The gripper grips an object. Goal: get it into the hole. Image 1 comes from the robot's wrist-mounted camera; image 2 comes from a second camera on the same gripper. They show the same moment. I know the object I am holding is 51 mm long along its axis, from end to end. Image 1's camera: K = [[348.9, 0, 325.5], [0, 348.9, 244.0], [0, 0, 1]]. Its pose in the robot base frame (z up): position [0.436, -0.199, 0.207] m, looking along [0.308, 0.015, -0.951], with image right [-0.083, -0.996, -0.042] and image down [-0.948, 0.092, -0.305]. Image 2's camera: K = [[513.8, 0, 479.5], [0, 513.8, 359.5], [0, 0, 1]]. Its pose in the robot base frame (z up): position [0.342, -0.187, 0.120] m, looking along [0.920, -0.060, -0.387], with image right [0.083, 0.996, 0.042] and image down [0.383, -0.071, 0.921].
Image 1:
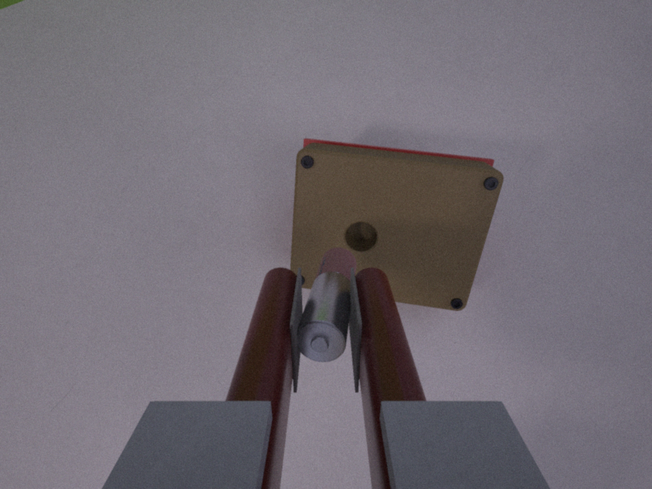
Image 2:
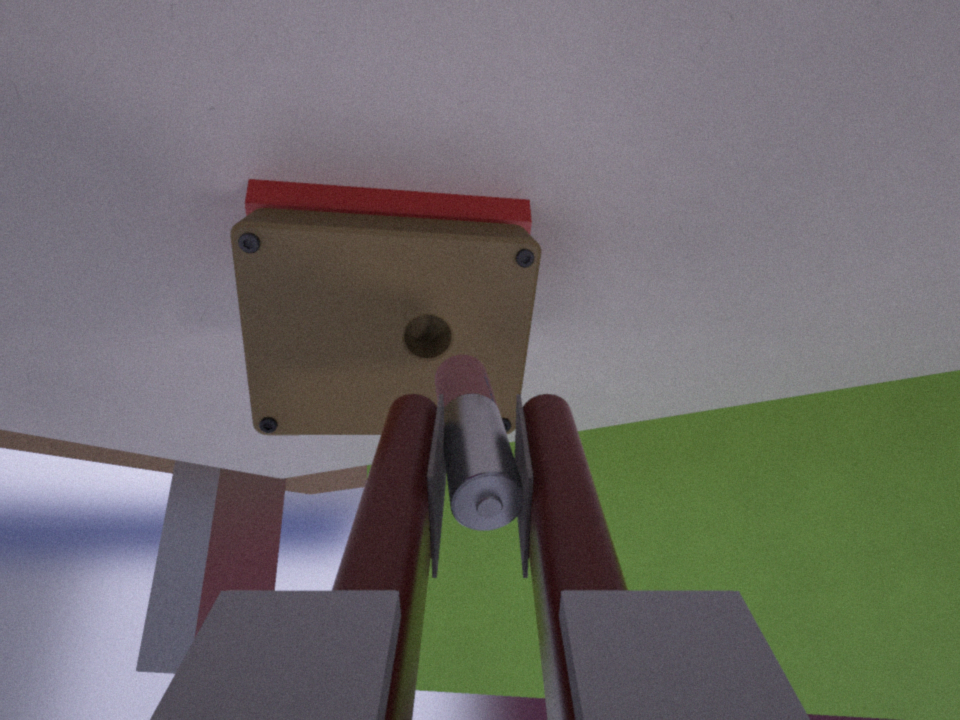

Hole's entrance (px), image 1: (360, 237)
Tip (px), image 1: (338, 263)
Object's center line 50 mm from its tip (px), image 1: (320, 342)
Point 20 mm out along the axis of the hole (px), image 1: (358, 255)
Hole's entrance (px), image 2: (428, 338)
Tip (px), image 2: (460, 377)
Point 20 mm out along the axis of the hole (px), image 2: (431, 366)
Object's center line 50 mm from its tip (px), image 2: (488, 503)
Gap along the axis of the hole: 28.5 mm
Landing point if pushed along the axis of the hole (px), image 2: (451, 335)
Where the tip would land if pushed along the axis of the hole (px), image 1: (344, 237)
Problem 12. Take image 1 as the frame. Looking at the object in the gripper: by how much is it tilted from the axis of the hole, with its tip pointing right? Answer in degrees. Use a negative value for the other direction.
+0.2
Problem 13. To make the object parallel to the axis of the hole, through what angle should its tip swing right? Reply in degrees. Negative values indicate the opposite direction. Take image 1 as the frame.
-0.2
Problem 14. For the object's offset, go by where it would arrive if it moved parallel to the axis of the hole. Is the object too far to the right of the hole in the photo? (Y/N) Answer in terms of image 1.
N
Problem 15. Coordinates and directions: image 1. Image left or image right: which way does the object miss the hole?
Image left
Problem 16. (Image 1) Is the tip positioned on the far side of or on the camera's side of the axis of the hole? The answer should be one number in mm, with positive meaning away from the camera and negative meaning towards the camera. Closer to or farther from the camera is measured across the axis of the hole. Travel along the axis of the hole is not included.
+1.2
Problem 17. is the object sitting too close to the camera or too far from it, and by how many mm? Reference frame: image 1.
too far from the camera, 1.2 mm
